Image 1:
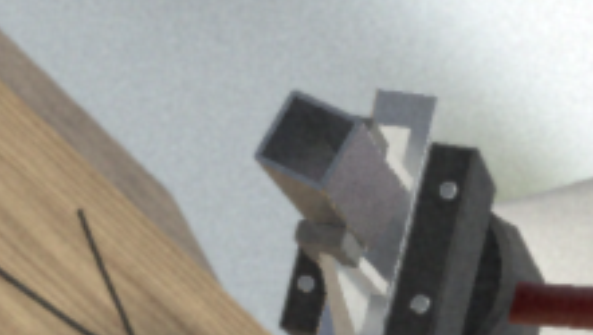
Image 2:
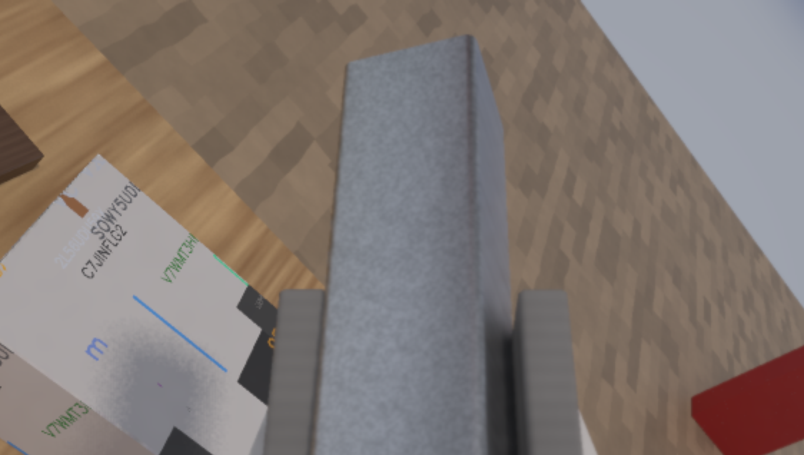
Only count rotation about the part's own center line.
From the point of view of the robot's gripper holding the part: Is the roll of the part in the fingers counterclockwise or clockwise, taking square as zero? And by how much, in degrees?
counterclockwise, 17 deg
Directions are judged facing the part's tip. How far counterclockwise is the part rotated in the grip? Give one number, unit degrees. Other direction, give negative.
-17
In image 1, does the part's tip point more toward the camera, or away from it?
toward
